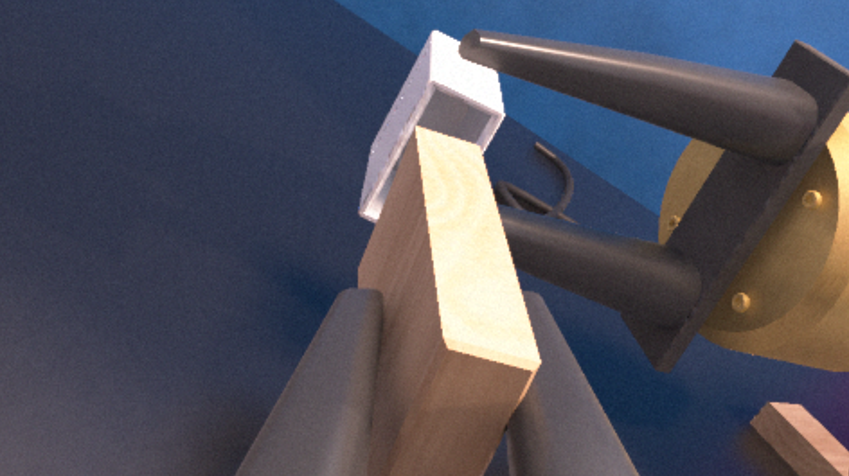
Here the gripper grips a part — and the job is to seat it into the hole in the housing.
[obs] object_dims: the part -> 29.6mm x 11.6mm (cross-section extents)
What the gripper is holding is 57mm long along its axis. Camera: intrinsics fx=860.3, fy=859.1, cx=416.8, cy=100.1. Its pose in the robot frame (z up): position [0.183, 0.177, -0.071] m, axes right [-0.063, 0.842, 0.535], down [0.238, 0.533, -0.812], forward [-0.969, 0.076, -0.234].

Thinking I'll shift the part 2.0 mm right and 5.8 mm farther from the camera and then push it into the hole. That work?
No. Tilt the part's rear end 5° left and 2° closer to the camera, pivoting on its tip. Twist it 6° clockwise, as seen from its rear end. Then make that move, and slide it straight in.

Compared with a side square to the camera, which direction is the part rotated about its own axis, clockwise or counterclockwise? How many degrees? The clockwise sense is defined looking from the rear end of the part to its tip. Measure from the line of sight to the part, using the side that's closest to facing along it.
clockwise, 26°

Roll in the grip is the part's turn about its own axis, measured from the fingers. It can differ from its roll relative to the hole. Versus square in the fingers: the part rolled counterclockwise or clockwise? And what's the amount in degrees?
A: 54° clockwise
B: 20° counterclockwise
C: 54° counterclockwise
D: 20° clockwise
D

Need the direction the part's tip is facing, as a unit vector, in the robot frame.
[-0.98, -0.18, 0.07]

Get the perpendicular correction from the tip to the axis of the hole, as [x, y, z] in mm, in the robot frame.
[-0.7, 4.6, -4.0]

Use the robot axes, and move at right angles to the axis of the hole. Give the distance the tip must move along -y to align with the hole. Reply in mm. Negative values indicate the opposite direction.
-4.6
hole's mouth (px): (429, 165)
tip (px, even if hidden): (416, 206)
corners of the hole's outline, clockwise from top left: (435, 90), (492, 117), (423, 236), (369, 211)
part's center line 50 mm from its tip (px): (439, 413)
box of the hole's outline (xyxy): [369, 90, 492, 236]
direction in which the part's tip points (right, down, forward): [-0.06, -0.38, 0.92]
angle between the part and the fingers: 6°

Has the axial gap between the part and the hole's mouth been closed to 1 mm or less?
no
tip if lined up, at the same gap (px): (426, 236)
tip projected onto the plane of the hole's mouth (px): (421, 139)
